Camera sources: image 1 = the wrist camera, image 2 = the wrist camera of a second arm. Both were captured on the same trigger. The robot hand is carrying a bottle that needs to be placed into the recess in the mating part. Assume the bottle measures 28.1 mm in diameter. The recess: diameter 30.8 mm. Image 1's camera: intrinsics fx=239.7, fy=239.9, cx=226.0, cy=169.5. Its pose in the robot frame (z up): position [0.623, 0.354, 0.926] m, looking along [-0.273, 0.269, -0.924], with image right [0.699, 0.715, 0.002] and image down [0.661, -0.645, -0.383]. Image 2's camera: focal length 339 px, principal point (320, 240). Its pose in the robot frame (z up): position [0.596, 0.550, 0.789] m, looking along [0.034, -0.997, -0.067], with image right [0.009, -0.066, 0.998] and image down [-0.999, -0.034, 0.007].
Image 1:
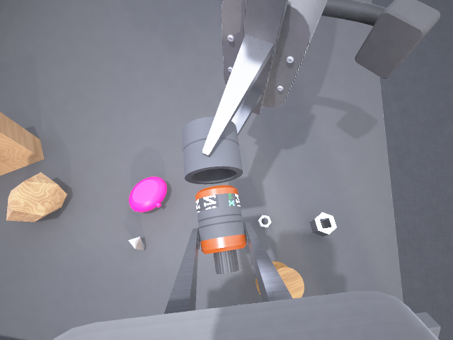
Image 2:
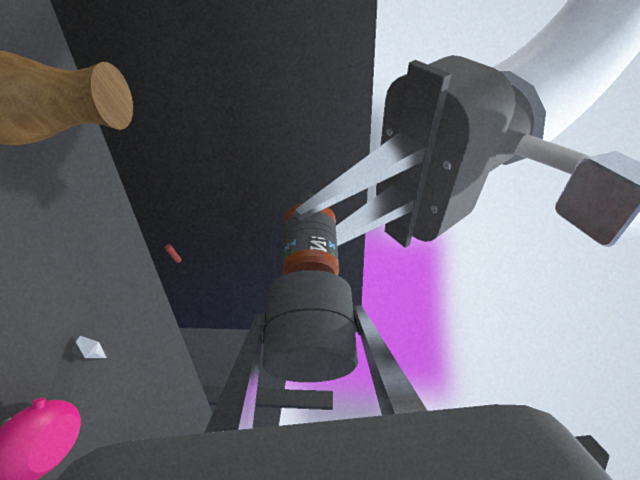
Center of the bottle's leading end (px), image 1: (216, 190)
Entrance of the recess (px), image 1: (214, 176)
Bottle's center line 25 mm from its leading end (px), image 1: (221, 228)
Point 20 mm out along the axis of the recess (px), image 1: (217, 205)
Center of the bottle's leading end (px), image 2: (310, 275)
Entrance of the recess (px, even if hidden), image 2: (309, 293)
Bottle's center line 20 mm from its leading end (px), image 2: (310, 243)
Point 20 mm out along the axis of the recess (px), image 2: (309, 260)
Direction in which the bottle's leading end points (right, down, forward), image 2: [0.03, 0.79, -0.61]
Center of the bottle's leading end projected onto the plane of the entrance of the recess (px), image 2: (311, 293)
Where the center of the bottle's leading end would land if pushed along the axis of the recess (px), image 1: (214, 175)

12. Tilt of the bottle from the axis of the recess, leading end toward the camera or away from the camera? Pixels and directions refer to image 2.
Away

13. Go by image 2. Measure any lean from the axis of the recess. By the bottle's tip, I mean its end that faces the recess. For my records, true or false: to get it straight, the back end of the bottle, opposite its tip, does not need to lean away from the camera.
False

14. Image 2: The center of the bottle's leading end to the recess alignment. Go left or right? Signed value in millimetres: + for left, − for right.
1
